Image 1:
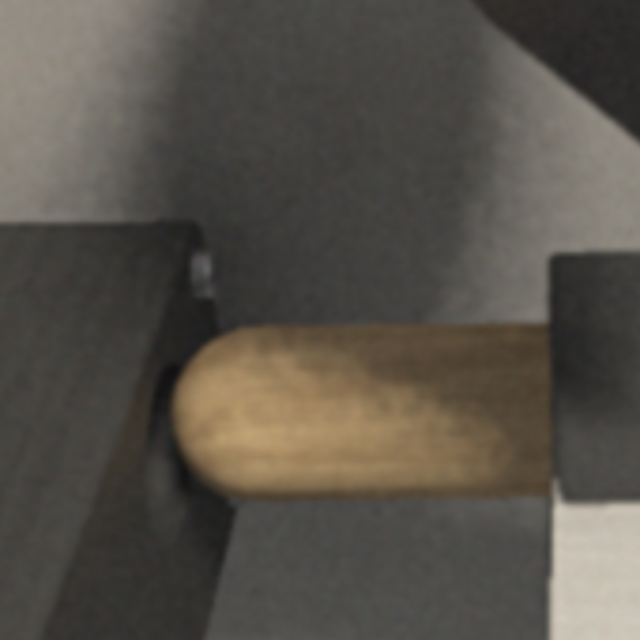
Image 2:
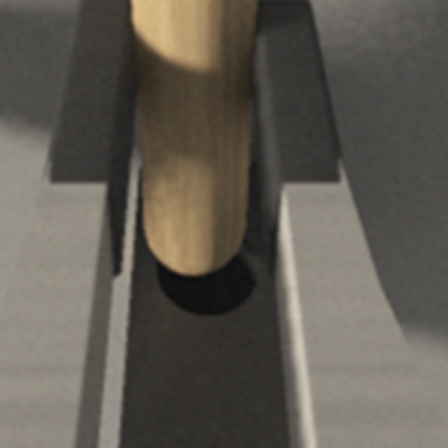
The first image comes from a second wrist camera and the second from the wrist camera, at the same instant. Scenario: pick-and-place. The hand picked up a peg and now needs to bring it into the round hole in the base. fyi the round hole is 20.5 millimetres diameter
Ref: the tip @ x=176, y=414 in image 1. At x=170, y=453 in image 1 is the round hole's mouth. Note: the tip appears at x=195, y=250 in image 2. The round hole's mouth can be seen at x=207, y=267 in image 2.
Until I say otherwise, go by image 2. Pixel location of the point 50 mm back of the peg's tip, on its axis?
x=194, y=64

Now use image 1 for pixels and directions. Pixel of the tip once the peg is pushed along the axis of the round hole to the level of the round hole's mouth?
x=174, y=414

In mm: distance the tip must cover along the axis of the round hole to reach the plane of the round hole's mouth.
0.2 mm

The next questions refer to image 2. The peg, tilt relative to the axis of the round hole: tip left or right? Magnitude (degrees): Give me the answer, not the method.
0°

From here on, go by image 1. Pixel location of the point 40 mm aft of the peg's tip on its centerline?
x=524, y=409

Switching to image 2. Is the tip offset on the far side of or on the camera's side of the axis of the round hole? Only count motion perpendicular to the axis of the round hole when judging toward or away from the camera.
far side

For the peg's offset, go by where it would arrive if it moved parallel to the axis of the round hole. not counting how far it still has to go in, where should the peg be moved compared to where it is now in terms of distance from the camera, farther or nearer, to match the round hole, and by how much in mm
nearer, 3.6 mm

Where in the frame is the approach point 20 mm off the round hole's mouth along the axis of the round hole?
x=208, y=201

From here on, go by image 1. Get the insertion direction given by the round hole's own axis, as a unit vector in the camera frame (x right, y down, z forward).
[-1.00, 0.01, 0.00]

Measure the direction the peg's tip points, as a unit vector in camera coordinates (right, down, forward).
[-1.00, 0.02, -0.01]

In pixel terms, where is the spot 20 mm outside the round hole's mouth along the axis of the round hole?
x=347, y=451

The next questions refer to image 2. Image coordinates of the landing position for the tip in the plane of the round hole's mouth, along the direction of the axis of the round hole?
x=195, y=251
